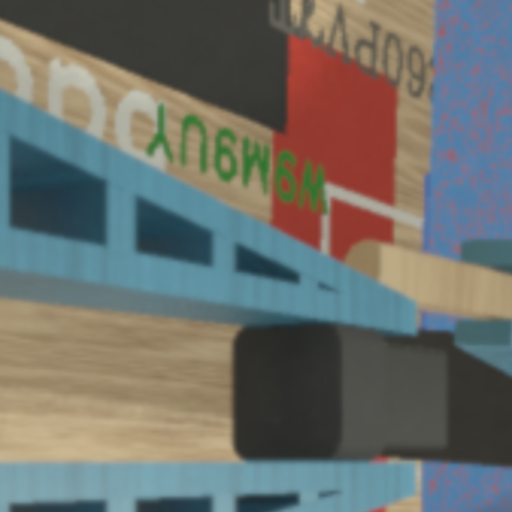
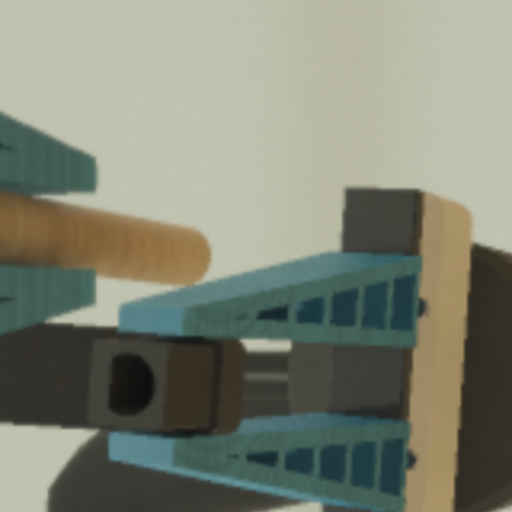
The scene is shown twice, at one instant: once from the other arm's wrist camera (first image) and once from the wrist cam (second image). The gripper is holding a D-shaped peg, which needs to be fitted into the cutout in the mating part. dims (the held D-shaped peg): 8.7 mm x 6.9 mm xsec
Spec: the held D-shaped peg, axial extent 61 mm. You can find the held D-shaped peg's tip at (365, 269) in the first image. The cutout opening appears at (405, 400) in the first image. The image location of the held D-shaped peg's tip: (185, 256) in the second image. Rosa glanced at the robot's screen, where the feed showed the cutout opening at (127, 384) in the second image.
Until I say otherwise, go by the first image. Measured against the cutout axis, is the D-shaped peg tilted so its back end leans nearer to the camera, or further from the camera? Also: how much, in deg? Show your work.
Tip at (365, 269)
30 mm back along its center line: (470, 291)
If it were straight, that would be at (470, 291)
The difference has a component of 0.0 px nearer to the camera
At about 5.2 px/mm, that's 0.0 / 5.2 = 0.0 mm
Its back end leans asin(0.0 / 30) = 0° that way
Answer: 0°
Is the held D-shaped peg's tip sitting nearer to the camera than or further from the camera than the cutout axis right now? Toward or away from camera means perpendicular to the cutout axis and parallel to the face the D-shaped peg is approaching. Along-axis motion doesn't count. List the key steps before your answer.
Tip at (365, 269), cutout at (405, 400)
Gap along the axis ≈ 10.6 mm
Pushed straight in, it lands at (321, 260)
Its miss has a component of 100.8 px further from the camera
Scale that way ≈ 6.01 px/mm
Offset = 100.8 / 6.01 = 16.8 mm
Answer: Further
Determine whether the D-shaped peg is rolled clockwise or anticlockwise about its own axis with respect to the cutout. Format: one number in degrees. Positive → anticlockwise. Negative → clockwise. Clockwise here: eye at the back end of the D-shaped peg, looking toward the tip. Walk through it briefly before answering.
Across its tip, its midline runs from (364, 299) to (367, 239)
Matched to the cutout, that would run from (365, 299) to (365, 240)
So it's rolled about 3° anticlockwise
Answer: 3
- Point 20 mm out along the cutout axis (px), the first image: (480, 405)
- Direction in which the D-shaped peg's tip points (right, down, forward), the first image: [-0.47, 0.00, -0.88]
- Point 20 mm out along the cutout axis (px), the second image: (58, 385)
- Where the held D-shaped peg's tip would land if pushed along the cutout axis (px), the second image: (216, 261)
